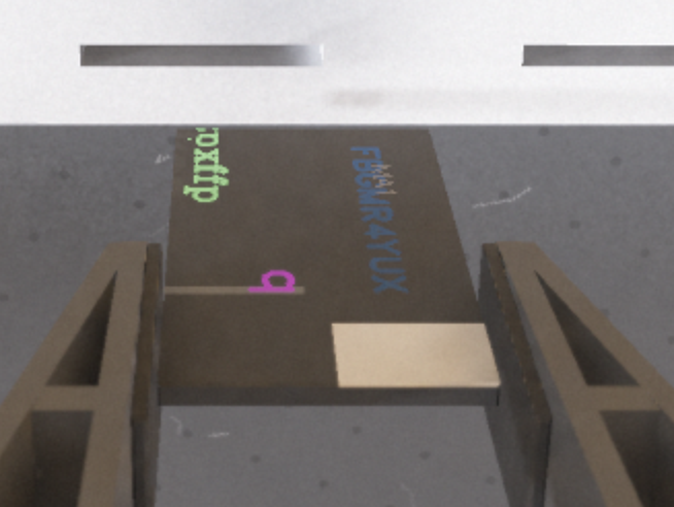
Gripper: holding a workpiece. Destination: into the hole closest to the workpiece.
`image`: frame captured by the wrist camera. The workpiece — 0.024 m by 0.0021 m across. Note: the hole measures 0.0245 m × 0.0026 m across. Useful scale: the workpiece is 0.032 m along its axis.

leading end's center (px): (302, 137)
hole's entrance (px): (201, 55)
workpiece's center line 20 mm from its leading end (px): (316, 279)
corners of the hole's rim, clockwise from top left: (79, 44), (323, 44), (323, 67), (80, 67)
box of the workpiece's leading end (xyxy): [176, 127, 428, 147]
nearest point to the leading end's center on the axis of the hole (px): (199, 98)
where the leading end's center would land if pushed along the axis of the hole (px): (298, 92)

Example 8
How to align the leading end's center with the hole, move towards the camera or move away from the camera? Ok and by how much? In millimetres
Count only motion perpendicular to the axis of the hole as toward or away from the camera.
4.5 mm towards

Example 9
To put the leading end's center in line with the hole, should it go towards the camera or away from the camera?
towards

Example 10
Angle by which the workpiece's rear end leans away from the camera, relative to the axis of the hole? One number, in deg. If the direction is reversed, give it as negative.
-1

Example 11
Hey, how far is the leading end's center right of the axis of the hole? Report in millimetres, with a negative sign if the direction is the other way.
9.6
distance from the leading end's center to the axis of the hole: 10.6 mm
